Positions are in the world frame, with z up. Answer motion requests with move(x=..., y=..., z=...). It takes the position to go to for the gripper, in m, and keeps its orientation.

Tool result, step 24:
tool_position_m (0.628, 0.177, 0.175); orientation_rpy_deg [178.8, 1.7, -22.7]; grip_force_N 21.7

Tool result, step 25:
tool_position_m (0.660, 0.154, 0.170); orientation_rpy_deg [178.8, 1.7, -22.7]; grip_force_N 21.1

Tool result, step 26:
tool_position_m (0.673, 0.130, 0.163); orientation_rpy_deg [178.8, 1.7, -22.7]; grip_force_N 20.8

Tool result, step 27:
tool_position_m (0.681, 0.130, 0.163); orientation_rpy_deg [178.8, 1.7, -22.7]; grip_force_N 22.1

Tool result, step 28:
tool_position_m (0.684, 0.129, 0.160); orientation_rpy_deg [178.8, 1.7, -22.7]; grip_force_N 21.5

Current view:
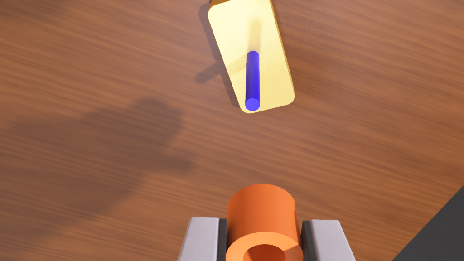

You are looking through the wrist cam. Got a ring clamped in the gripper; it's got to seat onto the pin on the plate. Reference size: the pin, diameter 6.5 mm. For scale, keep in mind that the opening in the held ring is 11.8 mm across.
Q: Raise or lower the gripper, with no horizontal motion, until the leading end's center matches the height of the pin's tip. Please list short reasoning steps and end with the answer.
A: Now at (0.684, 0.129, 0.160)
Move by (0.000, 0.000, -0.060)
x: 0.684 + 0.000 = 0.684
y: 0.129 + 0.000 = 0.129
z: 0.160 - 0.060 = 0.100
Answer: move(x=0.684, y=0.129, z=0.100)
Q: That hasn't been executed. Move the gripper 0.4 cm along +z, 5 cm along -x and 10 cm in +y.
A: move(x=0.634, y=0.229, z=0.164)
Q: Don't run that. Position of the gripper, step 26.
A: (0.673, 0.130, 0.163)
